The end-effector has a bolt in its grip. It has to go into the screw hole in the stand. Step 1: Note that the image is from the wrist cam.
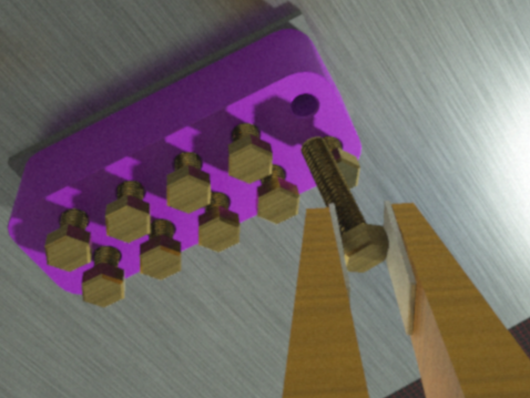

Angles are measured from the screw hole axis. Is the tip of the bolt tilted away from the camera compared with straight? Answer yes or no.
no
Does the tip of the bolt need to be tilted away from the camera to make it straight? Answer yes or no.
yes
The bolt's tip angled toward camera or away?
toward
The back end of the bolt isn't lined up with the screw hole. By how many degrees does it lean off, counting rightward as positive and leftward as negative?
+6°
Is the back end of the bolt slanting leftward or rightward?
It slants rightward.
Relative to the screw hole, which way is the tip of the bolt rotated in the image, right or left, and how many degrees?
Left, 6 degrees
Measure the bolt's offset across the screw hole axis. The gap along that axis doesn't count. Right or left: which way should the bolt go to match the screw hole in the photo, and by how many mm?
Right, 1.3 mm
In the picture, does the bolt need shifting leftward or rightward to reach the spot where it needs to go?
It needs shifting rightward.
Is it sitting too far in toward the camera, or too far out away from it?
Too far out away from it
